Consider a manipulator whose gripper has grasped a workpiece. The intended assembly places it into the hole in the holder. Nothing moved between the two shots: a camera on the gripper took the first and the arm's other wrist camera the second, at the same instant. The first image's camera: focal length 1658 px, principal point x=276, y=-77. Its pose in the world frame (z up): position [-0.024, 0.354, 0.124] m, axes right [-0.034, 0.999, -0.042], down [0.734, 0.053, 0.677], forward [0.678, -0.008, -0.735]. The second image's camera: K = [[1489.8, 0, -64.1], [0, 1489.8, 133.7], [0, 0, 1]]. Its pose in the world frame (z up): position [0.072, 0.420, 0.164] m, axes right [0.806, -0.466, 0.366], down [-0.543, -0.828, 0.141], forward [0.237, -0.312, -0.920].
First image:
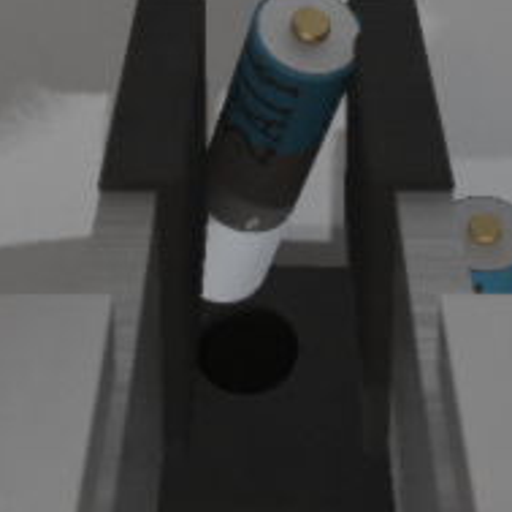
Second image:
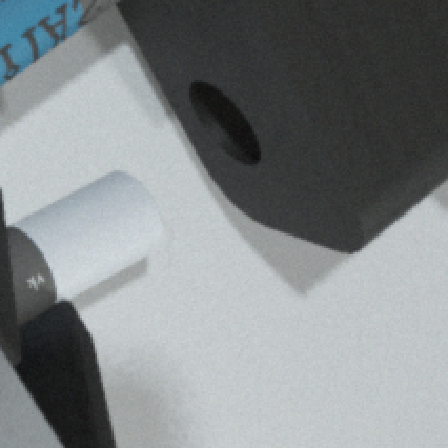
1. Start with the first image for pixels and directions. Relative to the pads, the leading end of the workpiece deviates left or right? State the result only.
left
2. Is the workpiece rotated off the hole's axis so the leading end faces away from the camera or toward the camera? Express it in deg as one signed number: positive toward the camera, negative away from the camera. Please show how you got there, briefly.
Leading end at x=219, y=260
30 mm back along its center line: x=276, y=113
If it were straight, that would be at x=212, y=76
The difference has a component of 32.5 px toward the camera
At about 7.74 px/mm, that's 32.5 / 7.74 = 4.2 mm
Its tail end leans asin(4.2 / 30) = 8° that way, so its leading end points away from the camera
So: -8
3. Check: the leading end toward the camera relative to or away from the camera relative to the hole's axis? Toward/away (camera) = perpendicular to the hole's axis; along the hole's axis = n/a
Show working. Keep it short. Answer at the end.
The first image: leading end at x=219, y=260, hole at x=246, y=348
The second image: leading end at x=136, y=209, hole at x=224, y=123
Let g be the gap along the axis, d the offset away from the first image's camera, and s the offset to the right in the first image
s ≈ -2.7 mm
In the first image it looks 9.5 mm out along the axis: 0.55 g + 0.84 d + 0.01 s = 9.5
In the second image it looks 14.2 mm out along the axis: 0.93 g + 0.35 d - 0.13 s = 14.2
Solving: g = 14.1 mm, d = 2.1 mm
So: away
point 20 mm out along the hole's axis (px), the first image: x=244, y=243
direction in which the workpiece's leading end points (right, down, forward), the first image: [-0.21, 0.62, 0.75]
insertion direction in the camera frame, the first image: [0.00, 0.74, 0.68]
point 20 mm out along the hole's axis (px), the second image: x=93, y=223
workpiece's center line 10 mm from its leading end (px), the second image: x=68, y=246
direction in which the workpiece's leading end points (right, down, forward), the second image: [0.83, -0.40, 0.40]
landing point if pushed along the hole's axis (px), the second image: x=225, y=140
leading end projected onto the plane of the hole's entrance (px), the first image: x=222, y=332
